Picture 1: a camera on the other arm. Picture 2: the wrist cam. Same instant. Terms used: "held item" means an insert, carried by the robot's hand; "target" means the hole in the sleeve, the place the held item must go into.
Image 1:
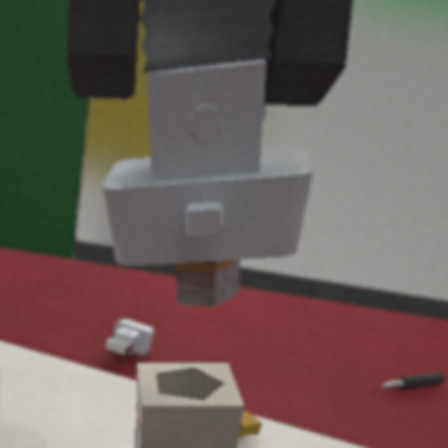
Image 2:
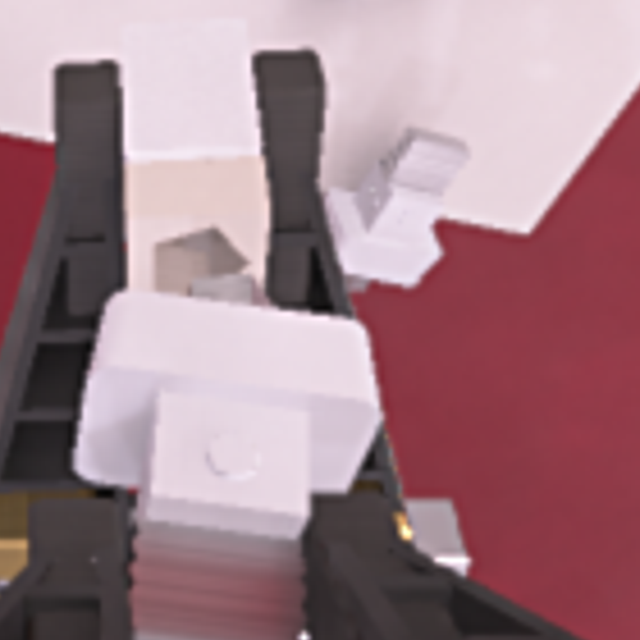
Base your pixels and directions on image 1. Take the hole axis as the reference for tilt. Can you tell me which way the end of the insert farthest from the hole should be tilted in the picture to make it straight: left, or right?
Right

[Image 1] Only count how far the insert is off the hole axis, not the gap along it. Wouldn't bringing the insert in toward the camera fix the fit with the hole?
Yes

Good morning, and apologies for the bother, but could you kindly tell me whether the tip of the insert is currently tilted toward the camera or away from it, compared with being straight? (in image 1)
Away

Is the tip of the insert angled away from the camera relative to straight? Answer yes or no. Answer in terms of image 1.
yes

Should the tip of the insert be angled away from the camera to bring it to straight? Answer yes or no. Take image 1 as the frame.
no

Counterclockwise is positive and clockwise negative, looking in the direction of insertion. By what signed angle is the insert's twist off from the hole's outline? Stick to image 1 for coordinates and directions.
-8°

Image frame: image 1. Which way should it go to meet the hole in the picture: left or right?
Left

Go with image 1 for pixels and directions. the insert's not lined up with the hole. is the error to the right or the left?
to the right

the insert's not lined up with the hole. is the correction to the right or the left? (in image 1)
to the left
